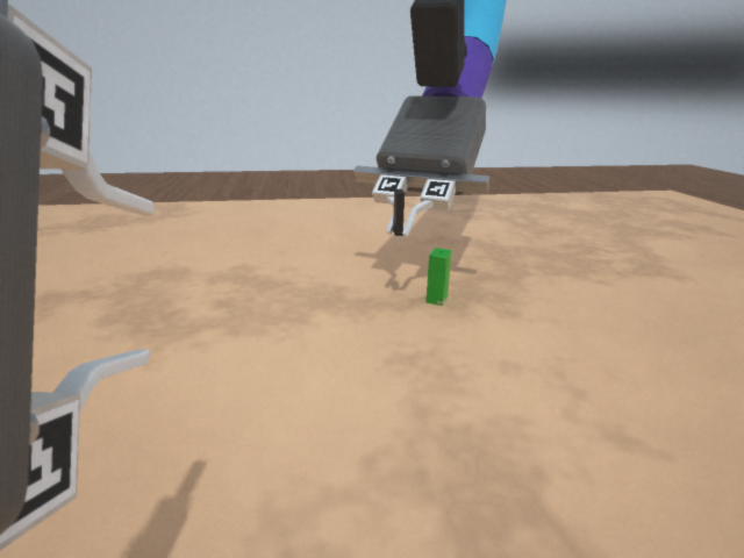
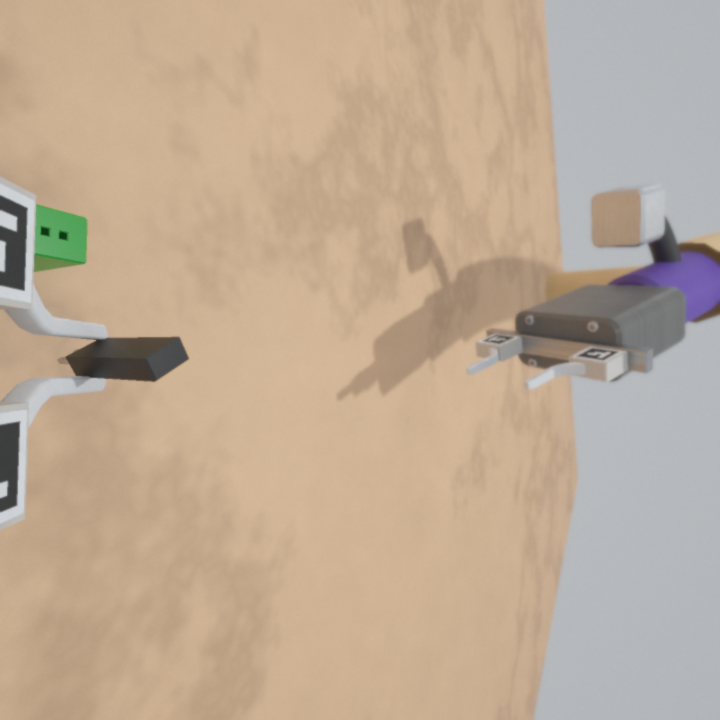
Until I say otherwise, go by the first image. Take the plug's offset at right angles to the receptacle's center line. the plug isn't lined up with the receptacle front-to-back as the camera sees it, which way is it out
back, away from the camera
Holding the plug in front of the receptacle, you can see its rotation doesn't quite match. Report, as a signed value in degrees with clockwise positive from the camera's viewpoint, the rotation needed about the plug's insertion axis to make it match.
+30 degrees
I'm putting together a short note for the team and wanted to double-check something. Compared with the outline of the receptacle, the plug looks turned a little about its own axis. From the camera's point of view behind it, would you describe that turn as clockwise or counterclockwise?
Counterclockwise
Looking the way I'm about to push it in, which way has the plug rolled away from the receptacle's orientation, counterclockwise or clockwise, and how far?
Counterclockwise, 30°.
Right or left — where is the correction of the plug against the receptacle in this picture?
Right
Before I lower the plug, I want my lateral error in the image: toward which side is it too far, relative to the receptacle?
The left.
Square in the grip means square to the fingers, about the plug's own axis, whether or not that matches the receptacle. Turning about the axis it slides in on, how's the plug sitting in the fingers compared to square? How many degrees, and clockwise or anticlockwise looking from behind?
30 degrees anticlockwise
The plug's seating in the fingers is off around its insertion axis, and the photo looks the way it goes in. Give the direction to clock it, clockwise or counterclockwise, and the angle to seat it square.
clockwise, 30°
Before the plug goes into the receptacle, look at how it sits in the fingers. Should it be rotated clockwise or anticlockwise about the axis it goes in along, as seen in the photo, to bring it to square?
It should be rotated clockwise.
